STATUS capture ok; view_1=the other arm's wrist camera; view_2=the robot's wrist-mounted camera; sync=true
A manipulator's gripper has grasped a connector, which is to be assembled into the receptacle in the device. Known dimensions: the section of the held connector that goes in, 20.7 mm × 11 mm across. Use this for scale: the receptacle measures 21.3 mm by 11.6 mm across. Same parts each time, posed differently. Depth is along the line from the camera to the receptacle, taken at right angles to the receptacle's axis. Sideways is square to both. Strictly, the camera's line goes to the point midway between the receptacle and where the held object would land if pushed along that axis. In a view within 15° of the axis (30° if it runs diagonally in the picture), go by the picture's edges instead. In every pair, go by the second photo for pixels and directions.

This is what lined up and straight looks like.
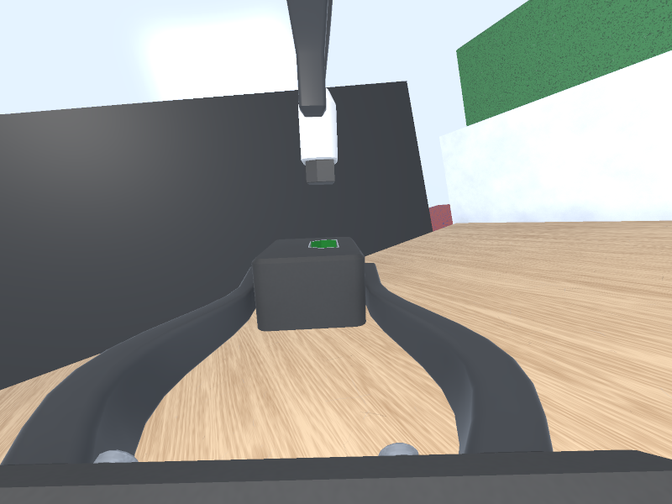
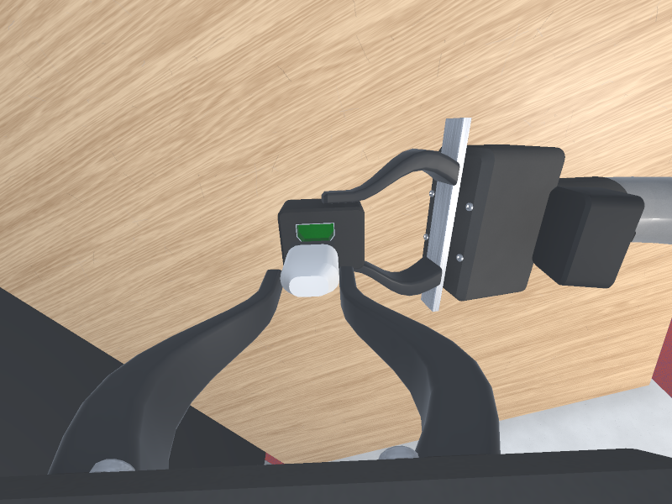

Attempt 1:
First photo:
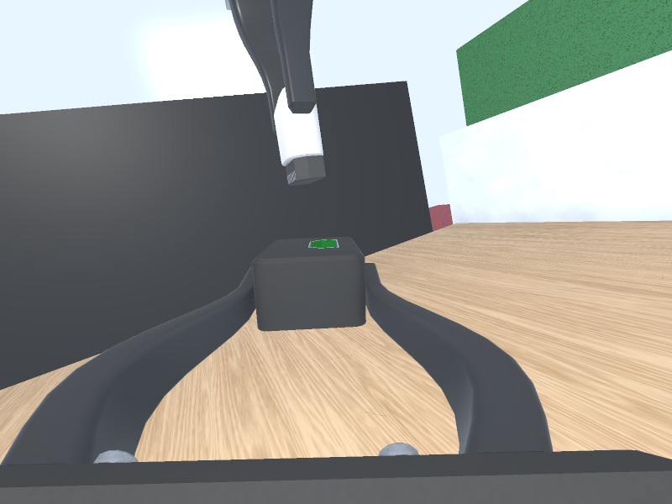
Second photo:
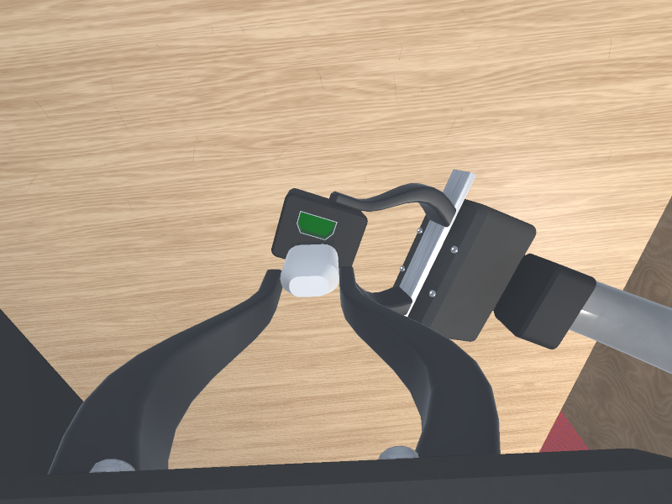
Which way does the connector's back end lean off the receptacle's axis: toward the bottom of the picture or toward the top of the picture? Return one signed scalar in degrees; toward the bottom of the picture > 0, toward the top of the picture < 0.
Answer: 5
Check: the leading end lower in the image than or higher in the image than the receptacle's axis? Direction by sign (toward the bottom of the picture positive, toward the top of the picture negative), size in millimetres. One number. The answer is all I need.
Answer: 6.2
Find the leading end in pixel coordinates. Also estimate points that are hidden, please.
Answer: (313, 251)
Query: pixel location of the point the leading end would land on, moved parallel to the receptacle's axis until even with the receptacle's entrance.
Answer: (313, 237)
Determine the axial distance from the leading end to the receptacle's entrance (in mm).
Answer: 26.3 mm

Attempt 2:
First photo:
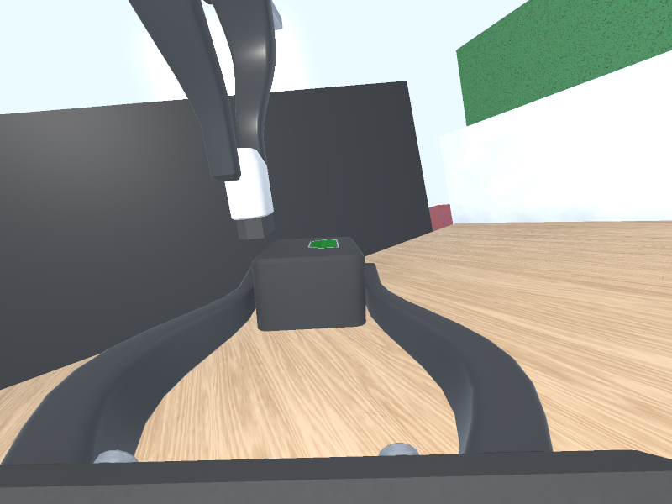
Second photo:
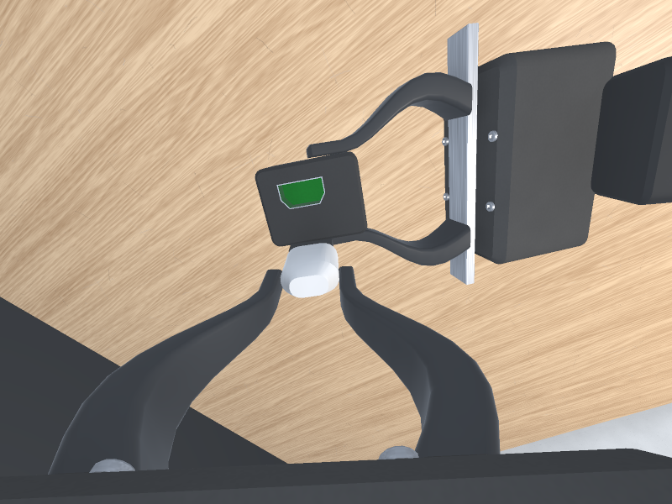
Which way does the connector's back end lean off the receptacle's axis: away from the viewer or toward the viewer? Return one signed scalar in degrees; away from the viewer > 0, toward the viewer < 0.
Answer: 1
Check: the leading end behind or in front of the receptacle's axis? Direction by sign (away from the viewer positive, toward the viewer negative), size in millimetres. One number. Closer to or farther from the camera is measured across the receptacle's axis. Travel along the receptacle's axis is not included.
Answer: 21.7
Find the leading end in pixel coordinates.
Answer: (313, 251)
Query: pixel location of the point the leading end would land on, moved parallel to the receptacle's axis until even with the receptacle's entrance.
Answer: (314, 247)
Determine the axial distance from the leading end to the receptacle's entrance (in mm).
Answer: 4.9 mm
